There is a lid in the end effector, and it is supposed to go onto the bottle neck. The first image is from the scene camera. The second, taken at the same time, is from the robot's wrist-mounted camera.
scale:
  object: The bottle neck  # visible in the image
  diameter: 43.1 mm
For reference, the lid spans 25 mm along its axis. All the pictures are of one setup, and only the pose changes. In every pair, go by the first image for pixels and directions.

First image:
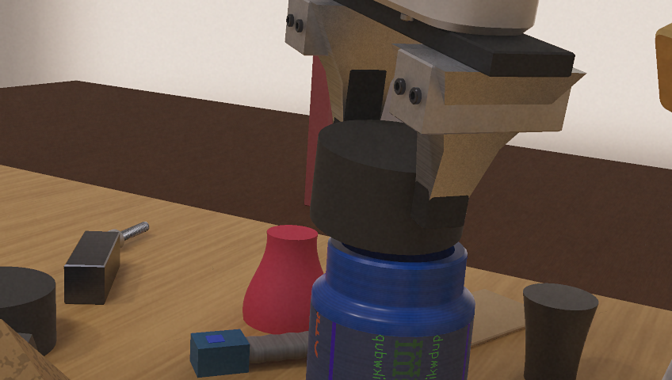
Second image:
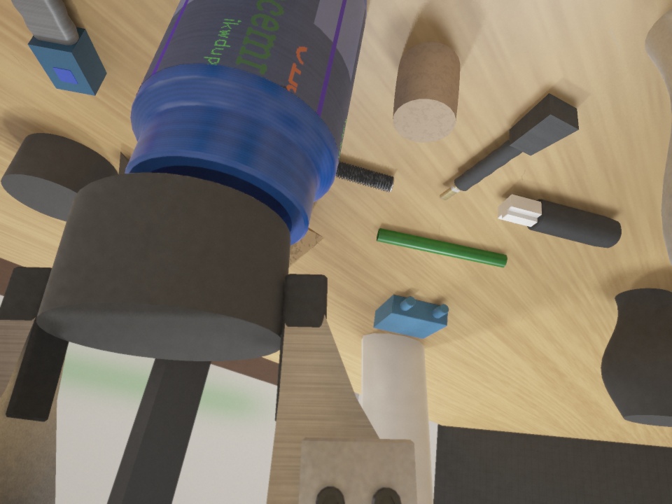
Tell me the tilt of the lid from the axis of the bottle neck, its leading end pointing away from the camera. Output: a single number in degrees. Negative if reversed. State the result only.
7
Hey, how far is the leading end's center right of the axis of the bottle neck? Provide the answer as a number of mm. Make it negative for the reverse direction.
-4
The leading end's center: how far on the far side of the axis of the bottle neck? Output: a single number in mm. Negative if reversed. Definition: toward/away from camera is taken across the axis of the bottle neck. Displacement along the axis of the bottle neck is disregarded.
5
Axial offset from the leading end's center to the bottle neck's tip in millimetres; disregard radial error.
6 mm

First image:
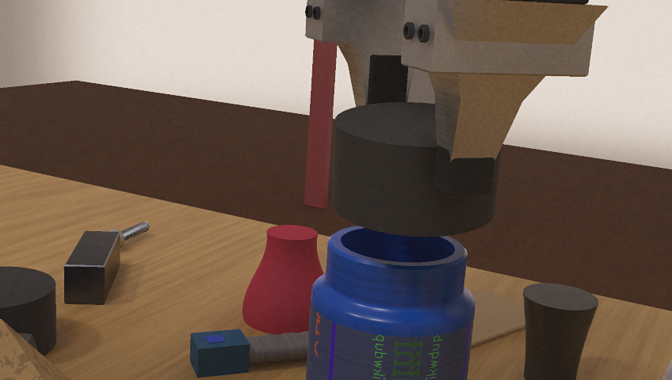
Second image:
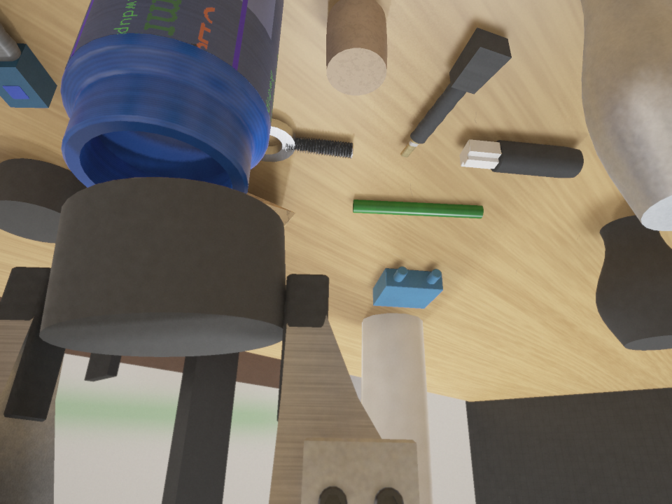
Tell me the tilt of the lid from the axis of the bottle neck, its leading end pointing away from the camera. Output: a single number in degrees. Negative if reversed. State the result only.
6
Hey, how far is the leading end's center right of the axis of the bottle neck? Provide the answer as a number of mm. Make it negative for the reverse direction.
4
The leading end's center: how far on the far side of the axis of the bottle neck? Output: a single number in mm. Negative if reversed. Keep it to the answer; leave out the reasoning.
-7
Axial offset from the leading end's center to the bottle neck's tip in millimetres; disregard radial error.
14 mm

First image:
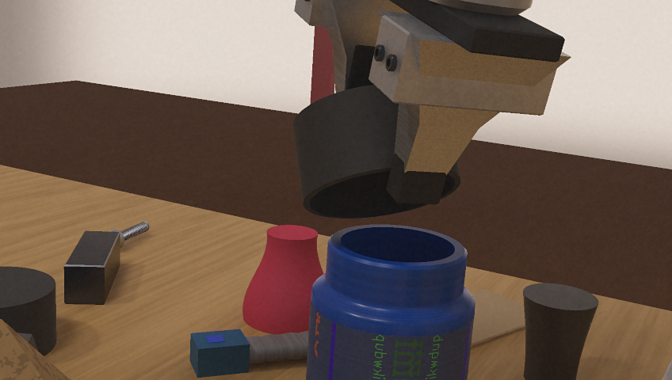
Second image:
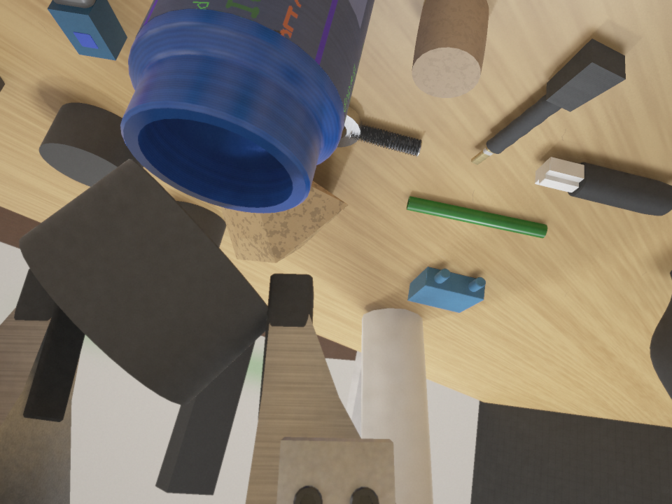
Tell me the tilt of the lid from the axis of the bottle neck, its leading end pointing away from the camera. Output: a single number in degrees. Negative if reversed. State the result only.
-31
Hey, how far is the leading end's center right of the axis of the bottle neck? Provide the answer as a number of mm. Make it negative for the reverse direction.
-6
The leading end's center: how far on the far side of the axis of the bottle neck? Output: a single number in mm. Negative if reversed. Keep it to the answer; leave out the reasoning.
-3
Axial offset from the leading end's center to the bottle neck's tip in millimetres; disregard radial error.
16 mm

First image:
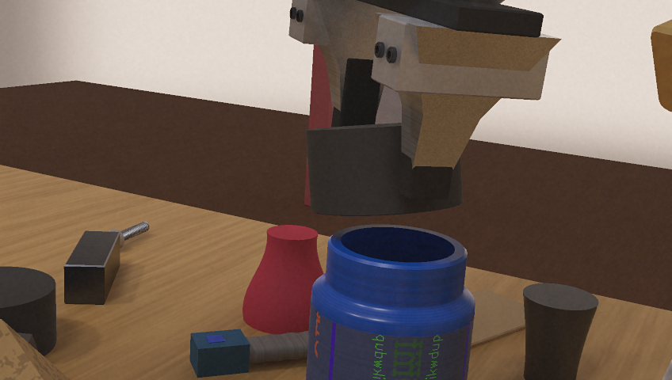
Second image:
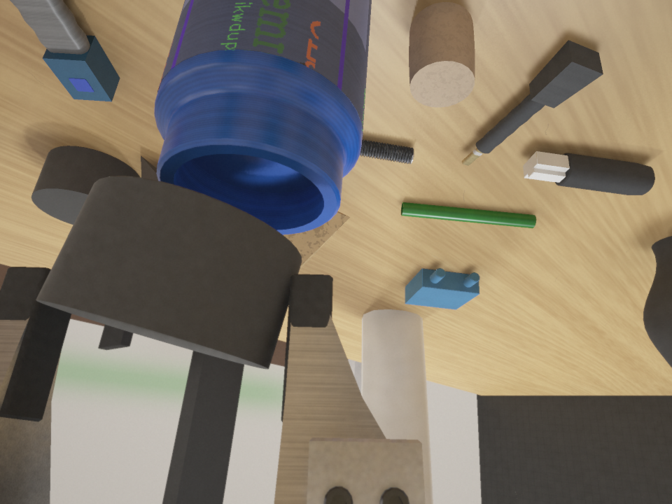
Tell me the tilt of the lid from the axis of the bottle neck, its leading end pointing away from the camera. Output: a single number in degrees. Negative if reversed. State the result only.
-8
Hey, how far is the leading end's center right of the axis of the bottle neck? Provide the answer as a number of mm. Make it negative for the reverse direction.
-4
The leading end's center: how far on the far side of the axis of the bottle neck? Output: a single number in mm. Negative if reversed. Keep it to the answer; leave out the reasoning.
9
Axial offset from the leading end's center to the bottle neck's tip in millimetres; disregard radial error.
9 mm

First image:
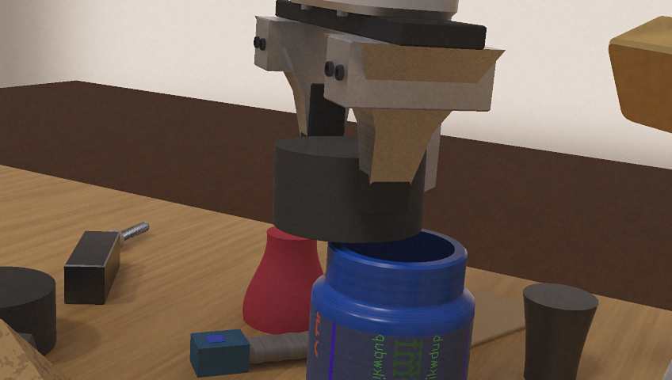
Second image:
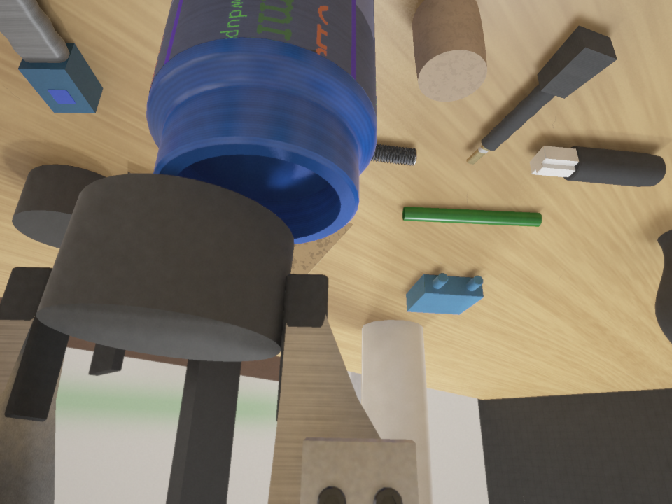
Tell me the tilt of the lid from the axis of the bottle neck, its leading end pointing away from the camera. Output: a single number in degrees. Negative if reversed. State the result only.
-3
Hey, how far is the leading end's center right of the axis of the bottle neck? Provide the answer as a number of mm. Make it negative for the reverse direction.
-16
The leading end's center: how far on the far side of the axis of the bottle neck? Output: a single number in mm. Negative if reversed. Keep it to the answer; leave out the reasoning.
11
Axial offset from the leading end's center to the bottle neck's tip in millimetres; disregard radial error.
1 mm
